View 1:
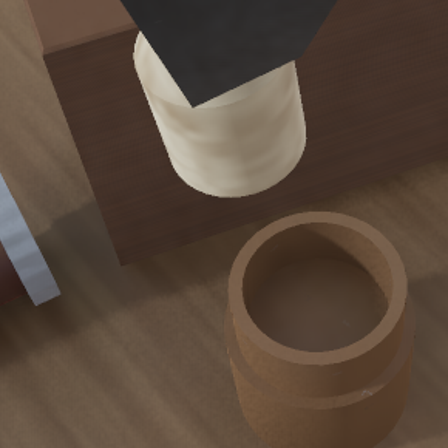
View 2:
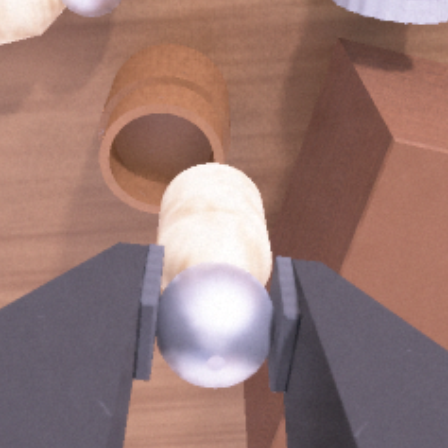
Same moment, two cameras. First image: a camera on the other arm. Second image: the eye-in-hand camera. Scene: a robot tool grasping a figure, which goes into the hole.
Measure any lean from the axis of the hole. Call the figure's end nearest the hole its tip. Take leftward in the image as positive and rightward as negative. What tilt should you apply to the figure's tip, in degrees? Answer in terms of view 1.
4°
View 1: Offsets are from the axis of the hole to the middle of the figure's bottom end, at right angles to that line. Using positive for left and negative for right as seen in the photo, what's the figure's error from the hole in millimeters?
+9.5 mm
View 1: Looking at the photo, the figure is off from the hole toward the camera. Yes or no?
No
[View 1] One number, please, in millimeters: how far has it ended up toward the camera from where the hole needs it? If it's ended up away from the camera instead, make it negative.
-7.8 mm
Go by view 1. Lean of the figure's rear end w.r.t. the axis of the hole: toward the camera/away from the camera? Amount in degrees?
toward, 2°
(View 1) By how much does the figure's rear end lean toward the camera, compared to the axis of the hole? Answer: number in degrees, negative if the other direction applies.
2
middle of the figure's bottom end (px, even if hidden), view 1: (237, 141)
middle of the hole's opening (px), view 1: (317, 284)
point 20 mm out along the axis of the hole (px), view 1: (313, 213)
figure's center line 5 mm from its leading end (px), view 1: (231, 118)
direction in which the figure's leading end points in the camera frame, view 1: [0.09, 0.46, 0.88]
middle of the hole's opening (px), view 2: (161, 160)
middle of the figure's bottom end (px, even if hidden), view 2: (211, 208)
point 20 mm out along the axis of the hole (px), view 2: (155, 206)
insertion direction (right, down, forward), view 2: [-0.01, -0.41, 0.91]
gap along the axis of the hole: 28.1 mm
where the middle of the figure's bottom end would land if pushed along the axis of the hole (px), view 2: (211, 143)
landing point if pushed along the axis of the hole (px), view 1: (254, 250)
